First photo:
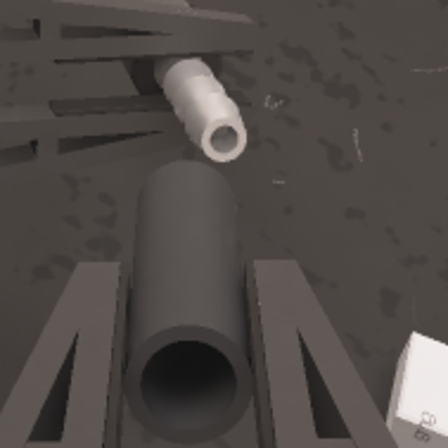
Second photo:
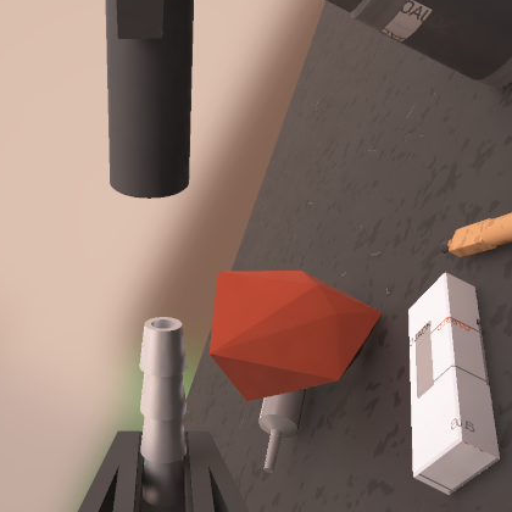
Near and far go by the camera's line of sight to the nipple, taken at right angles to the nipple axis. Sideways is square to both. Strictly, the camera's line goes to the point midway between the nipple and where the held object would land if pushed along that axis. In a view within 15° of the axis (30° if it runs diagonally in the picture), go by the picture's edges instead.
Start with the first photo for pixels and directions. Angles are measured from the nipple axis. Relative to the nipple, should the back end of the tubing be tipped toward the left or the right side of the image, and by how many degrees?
Toward the right side, 10.1 degrees

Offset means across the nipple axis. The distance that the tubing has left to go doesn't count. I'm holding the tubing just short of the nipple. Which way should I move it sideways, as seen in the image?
Right.

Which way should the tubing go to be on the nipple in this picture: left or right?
right

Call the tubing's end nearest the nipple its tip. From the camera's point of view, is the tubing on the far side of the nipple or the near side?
The near side

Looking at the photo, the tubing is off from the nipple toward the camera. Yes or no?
Yes
